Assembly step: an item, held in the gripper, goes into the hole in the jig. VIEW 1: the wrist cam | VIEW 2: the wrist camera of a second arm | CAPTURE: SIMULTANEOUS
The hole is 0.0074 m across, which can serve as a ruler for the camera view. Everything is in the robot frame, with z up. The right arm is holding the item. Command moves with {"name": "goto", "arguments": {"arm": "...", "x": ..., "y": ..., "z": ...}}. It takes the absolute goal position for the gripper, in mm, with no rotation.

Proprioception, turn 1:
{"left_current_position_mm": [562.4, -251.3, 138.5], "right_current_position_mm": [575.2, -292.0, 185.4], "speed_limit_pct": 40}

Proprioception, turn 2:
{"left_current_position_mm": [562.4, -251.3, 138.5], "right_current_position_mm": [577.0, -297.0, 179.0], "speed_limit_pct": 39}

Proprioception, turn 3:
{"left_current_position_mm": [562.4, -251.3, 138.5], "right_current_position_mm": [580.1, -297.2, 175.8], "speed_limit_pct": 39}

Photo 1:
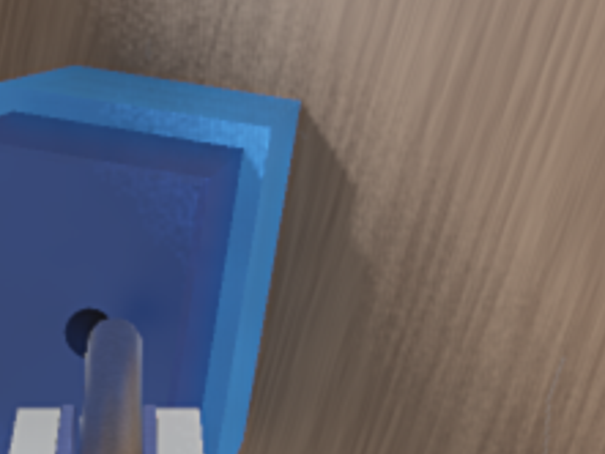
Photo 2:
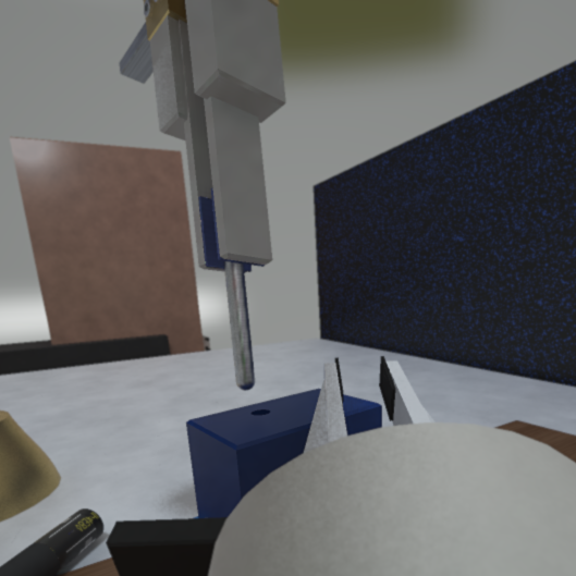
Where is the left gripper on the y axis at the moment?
-251.3 mm

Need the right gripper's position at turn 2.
[577.0, -297.0, 179.0]
